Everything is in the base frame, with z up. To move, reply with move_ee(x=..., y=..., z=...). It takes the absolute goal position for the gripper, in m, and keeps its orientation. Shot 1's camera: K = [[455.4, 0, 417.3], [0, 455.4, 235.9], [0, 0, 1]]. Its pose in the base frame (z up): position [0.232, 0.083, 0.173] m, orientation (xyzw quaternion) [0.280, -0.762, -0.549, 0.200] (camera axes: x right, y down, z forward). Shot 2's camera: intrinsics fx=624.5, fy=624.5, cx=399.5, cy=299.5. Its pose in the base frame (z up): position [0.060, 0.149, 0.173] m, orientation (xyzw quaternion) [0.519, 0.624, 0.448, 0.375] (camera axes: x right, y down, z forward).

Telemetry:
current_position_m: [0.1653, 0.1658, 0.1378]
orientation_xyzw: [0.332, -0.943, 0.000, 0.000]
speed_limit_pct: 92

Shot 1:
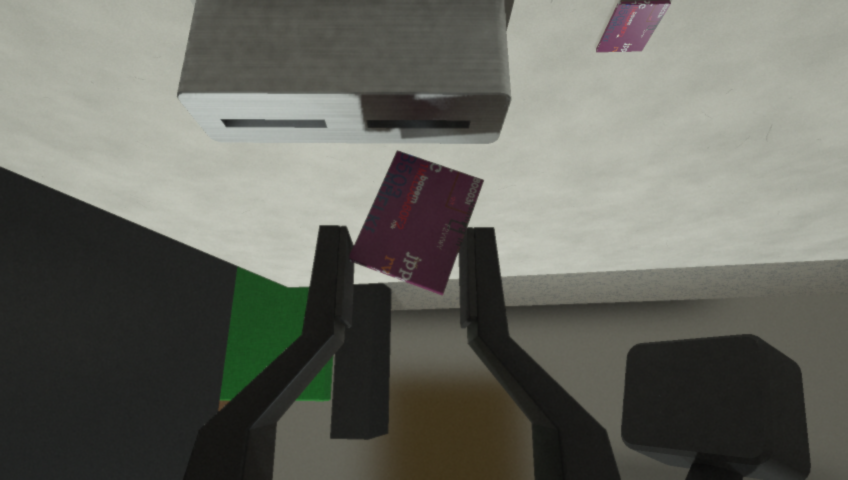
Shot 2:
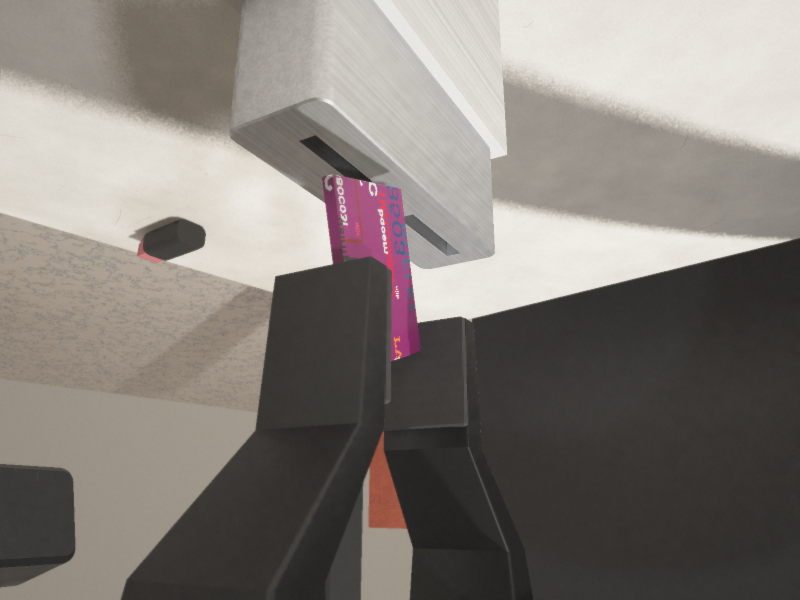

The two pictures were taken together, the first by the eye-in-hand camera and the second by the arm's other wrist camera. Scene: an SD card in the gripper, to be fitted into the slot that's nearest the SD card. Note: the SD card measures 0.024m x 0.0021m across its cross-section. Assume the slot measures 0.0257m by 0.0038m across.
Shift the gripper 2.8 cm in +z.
move_ee(x=0.1653, y=0.1658, z=0.1658)
